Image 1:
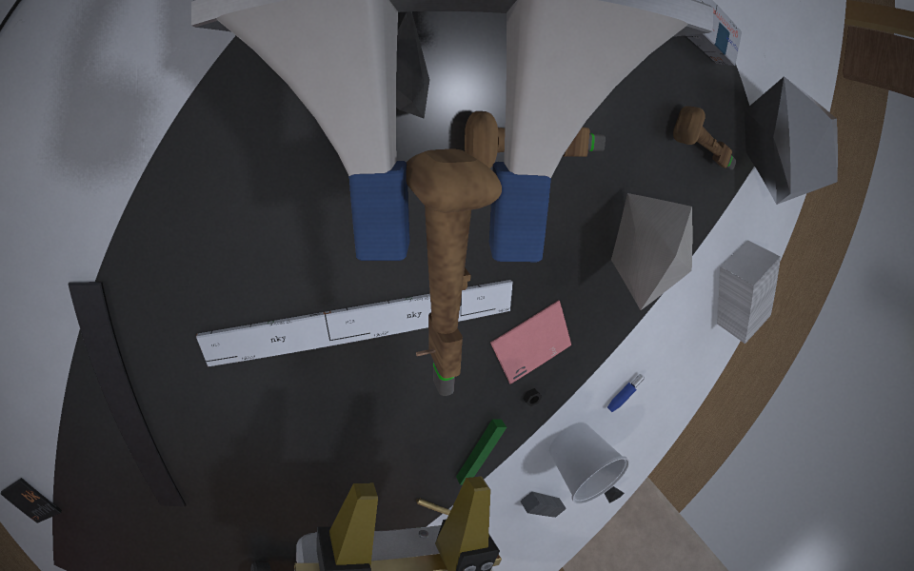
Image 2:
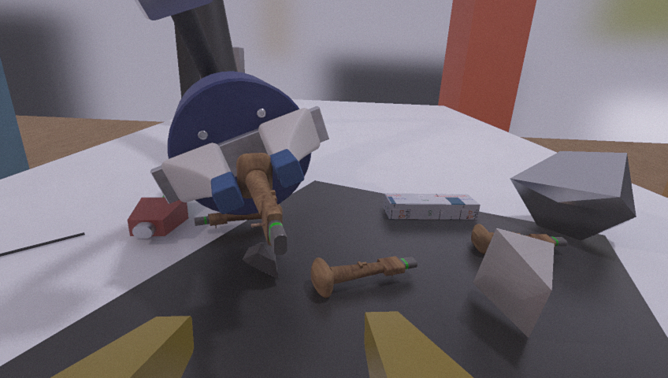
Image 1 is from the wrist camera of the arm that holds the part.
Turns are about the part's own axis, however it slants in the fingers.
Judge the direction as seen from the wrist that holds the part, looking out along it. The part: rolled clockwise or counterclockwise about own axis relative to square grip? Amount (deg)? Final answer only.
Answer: 20° counterclockwise
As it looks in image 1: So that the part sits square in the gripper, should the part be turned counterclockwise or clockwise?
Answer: clockwise
